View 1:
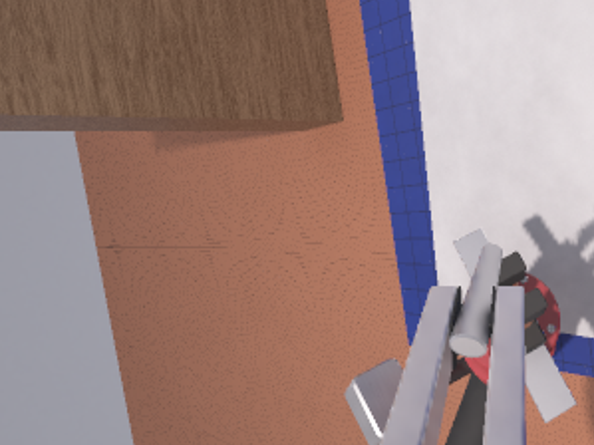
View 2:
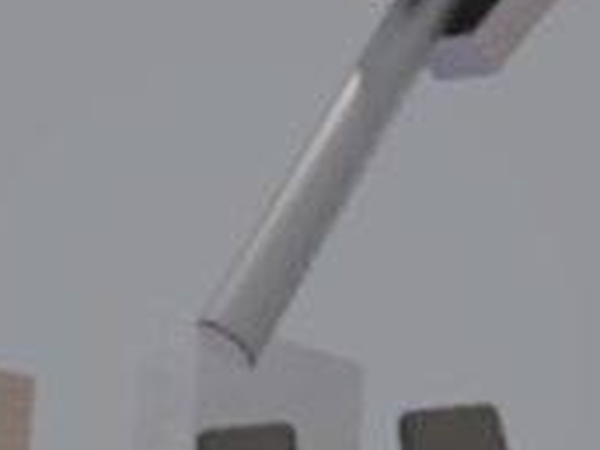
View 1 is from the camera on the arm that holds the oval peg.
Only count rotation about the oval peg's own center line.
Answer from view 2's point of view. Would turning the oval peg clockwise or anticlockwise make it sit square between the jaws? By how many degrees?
15.1° clockwise

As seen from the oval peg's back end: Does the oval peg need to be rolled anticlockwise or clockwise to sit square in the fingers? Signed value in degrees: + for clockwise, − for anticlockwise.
-15.1

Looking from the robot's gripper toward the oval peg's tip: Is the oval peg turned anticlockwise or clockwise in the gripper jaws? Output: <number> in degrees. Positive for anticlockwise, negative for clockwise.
-15.1
